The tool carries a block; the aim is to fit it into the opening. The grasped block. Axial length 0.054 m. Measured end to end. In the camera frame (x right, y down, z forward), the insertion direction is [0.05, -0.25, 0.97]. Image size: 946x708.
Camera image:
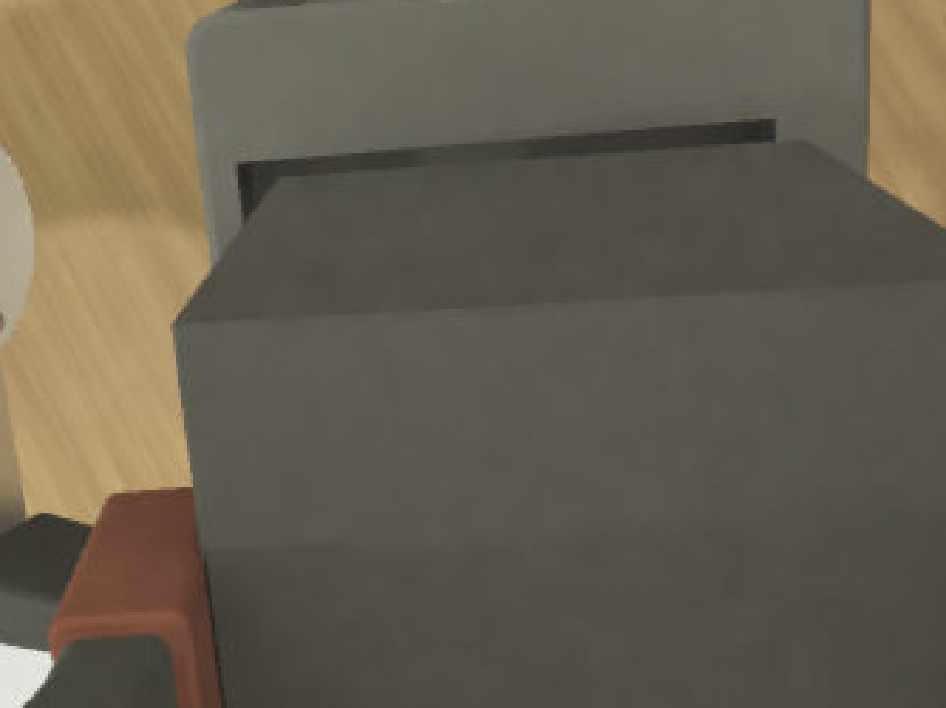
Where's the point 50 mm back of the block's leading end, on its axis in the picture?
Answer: (590,645)
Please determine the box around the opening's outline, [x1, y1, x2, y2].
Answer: [235, 118, 778, 632]
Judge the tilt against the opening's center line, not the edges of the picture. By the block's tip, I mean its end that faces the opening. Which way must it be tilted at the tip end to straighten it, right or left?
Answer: left
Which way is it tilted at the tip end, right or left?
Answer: right
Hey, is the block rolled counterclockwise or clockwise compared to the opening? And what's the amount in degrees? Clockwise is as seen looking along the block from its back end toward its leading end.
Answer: 0°
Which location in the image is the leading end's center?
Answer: (547,400)
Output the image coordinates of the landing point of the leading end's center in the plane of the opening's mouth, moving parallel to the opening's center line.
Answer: (541,381)
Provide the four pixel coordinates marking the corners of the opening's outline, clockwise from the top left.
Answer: (235,163), (776,118), (778,606), (289,632)
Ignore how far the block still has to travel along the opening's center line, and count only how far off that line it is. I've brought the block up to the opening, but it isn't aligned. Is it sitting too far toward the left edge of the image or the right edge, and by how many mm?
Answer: The right edge, 3.3 mm
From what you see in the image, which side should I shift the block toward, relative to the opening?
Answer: The left
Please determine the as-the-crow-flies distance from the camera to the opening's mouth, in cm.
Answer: 15.1 cm
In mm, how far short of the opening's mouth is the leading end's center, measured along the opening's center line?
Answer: 6.0 mm
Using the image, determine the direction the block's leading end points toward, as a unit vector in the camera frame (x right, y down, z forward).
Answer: [0.11, -0.25, 0.96]
